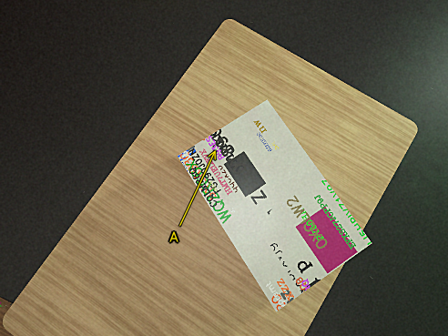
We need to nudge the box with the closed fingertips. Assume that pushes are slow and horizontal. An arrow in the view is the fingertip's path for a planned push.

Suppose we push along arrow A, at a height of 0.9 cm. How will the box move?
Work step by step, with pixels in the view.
The push goes from (179, 225) to (214, 151).
In the view, it goes mostly up.
The center of mass is at (268, 200).
The push's line passes left of the center of mass.
Pushing up, left of the center of mass, turns it clockwise.
Answer: It slides, and turns clockwise by about 30° (seen from above).
